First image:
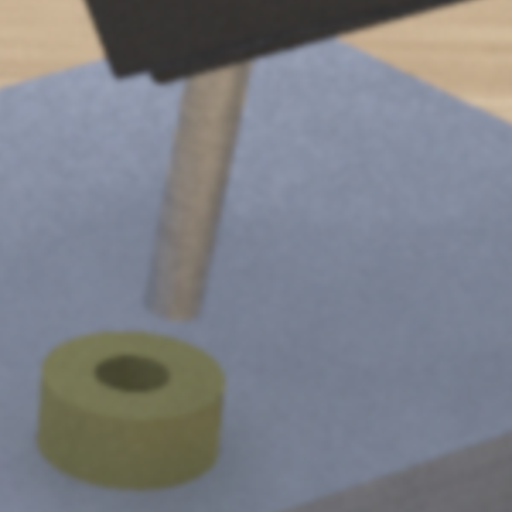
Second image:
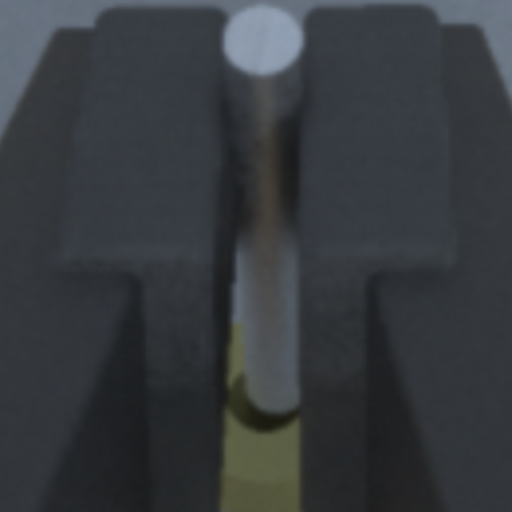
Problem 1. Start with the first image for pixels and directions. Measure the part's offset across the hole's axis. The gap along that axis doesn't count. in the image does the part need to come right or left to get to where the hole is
left
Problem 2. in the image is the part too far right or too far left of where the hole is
too far right
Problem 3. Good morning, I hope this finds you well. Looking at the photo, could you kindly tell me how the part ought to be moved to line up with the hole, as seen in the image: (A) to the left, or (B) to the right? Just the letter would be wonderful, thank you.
A
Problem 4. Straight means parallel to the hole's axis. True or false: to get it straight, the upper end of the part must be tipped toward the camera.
False
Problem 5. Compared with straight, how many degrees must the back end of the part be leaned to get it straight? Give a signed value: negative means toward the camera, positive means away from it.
+3°
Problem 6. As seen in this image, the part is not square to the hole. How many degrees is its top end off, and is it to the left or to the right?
5 degrees, to the right
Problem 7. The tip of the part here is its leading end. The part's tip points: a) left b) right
a
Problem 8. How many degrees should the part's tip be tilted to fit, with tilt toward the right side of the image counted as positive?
5°
